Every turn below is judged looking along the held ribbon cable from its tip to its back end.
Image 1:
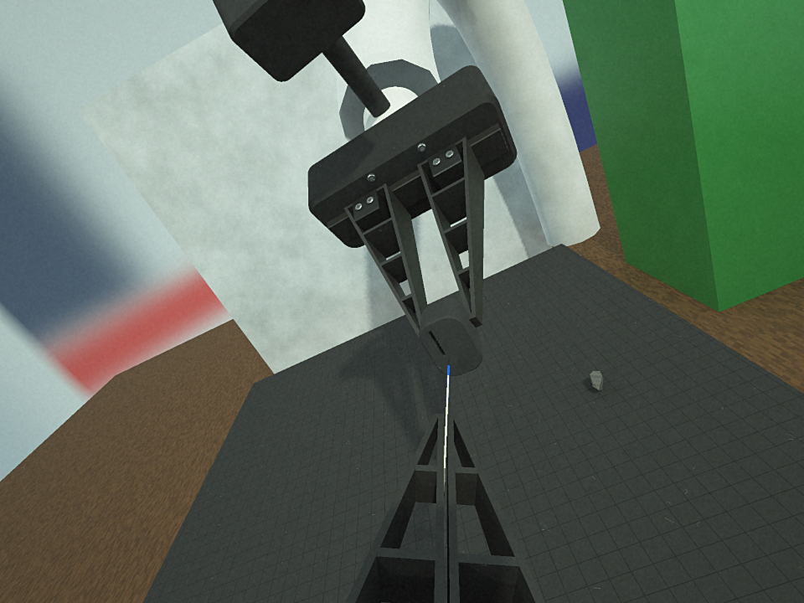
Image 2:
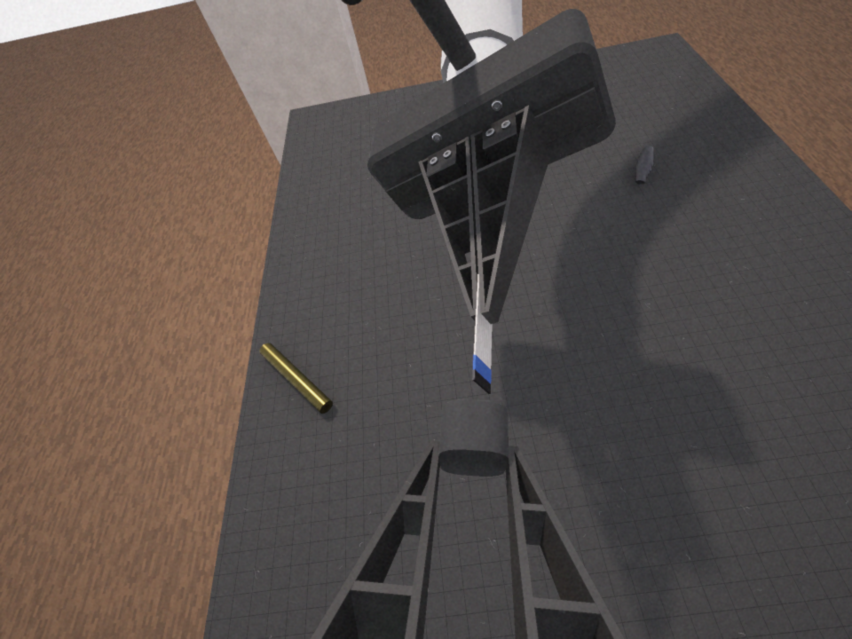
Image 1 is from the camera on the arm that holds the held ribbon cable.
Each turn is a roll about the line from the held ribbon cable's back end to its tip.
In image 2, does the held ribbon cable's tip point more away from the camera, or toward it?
toward
